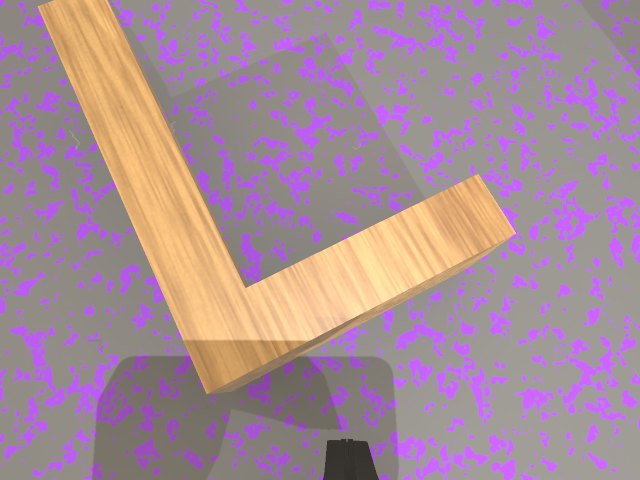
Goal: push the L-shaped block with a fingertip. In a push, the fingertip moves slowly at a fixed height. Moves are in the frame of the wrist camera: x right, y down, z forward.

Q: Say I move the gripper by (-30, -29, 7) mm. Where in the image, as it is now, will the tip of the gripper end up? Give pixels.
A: (226, 324)

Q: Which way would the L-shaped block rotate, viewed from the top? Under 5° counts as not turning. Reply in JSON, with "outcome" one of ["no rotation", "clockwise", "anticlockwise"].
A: {"outcome": "clockwise"}

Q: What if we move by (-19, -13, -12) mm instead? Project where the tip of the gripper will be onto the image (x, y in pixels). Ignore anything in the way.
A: (262, 411)

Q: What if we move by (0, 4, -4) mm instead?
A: (346, 474)
